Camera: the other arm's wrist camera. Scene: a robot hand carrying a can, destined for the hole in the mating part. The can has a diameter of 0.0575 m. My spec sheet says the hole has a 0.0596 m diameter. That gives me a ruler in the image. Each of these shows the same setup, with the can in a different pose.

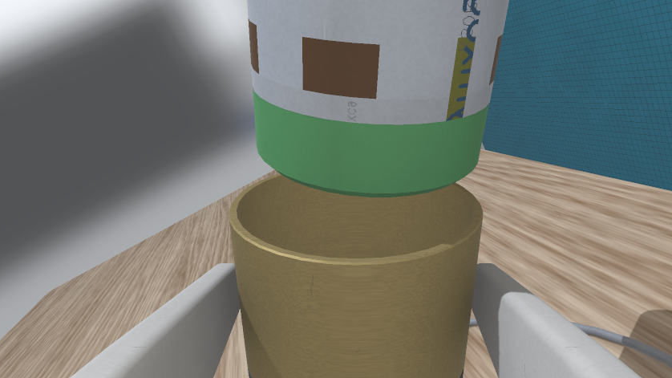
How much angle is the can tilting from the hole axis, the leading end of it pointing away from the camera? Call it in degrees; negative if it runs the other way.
5.3
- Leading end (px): [367, 150]
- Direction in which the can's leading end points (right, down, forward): [-0.05, 0.85, 0.52]

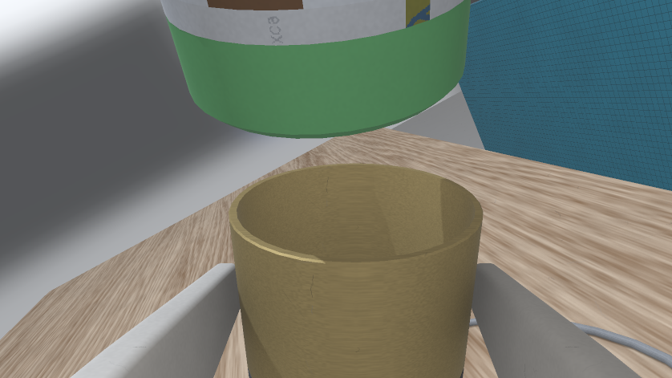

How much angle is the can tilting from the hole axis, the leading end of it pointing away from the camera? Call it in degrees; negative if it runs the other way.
16.0
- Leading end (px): [327, 72]
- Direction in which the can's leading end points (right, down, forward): [0.06, 0.74, 0.67]

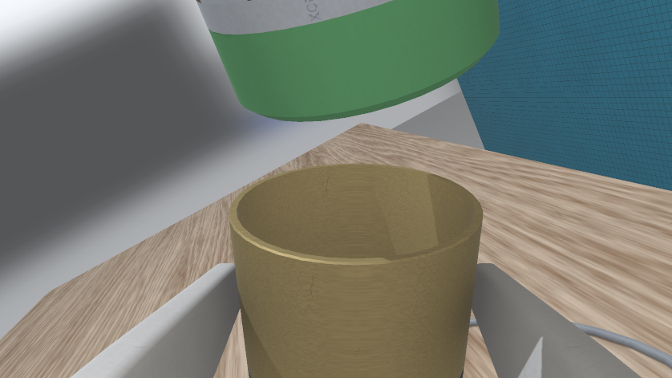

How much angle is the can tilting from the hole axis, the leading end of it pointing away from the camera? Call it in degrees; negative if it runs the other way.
11.8
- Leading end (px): [364, 62]
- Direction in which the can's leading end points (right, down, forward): [0.25, 0.77, 0.59]

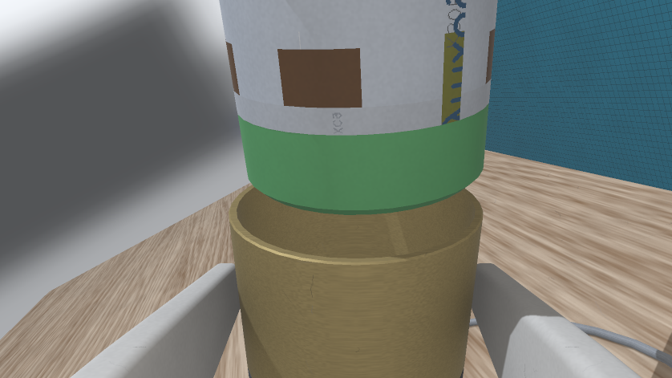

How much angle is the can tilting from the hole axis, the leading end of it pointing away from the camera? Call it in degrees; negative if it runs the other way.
2.2
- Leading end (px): [364, 167]
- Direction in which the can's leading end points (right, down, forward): [0.05, 0.88, 0.47]

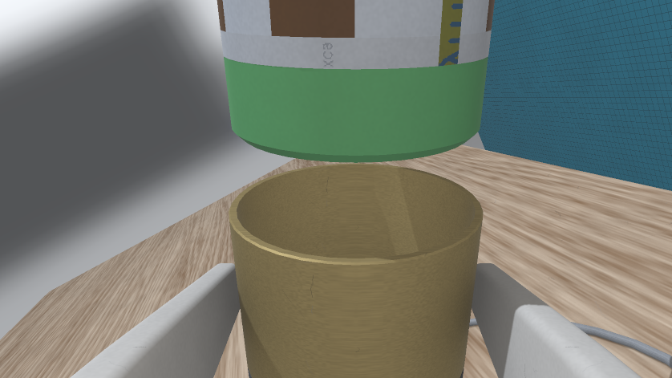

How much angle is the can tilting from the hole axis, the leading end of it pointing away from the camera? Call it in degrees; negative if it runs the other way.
0.0
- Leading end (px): [355, 127]
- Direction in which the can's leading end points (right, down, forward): [0.00, 0.90, 0.44]

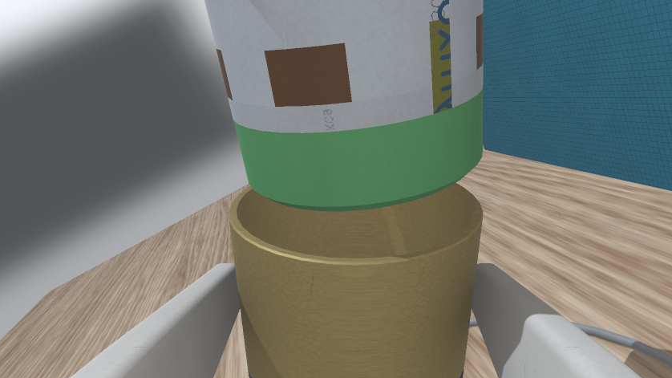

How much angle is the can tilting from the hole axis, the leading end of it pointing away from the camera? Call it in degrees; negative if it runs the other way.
1.8
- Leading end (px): [364, 164]
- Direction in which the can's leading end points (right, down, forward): [0.12, 0.88, 0.46]

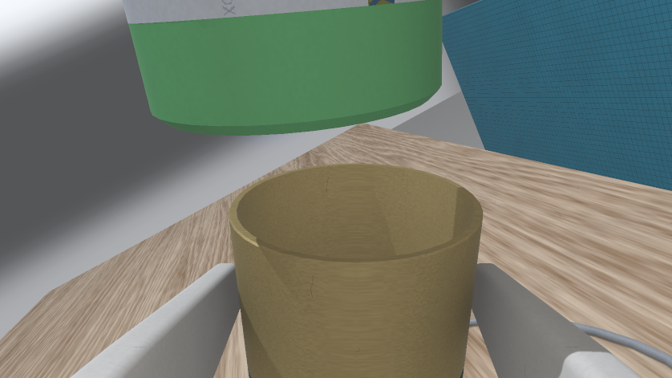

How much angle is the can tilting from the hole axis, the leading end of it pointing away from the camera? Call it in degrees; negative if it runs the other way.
-0.4
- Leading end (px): [300, 100]
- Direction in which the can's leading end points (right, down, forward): [0.07, 0.90, 0.43]

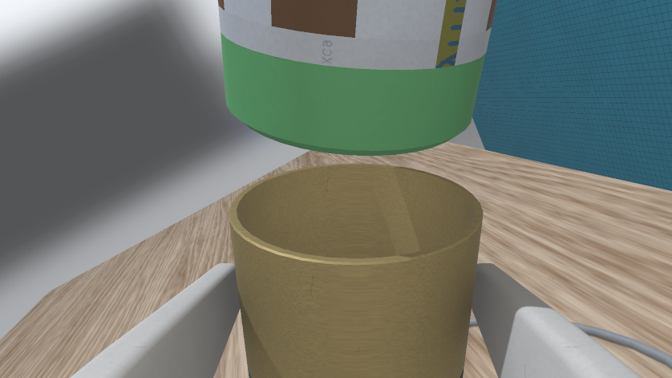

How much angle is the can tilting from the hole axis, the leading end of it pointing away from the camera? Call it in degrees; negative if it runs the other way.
7.8
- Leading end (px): [349, 107]
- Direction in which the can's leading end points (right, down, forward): [-0.07, 0.83, 0.55]
